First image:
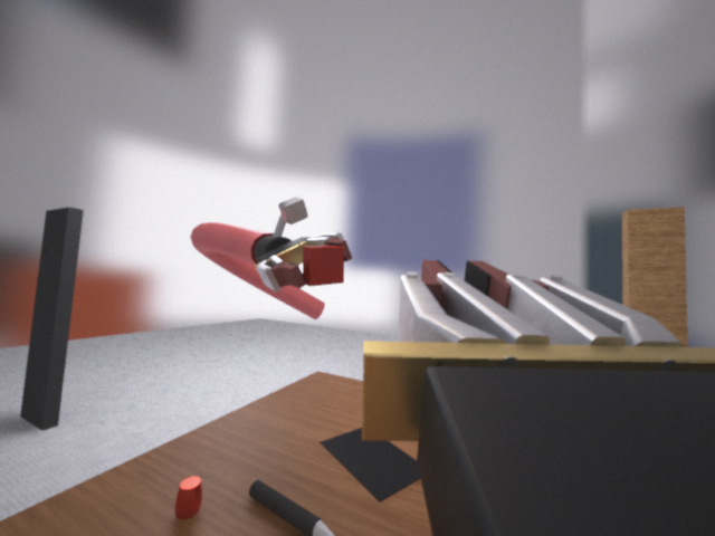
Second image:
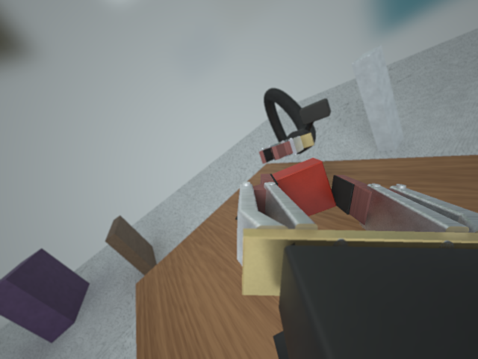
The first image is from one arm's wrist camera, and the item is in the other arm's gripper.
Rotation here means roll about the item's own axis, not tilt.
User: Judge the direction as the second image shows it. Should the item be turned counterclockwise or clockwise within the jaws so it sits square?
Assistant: Clockwise

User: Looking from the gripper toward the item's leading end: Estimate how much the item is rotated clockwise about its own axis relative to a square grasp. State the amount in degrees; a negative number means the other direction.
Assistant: -24

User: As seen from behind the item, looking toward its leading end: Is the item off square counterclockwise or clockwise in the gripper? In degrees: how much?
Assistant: 24° counterclockwise

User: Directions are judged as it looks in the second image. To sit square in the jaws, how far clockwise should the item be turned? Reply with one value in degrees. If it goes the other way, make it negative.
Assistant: 24
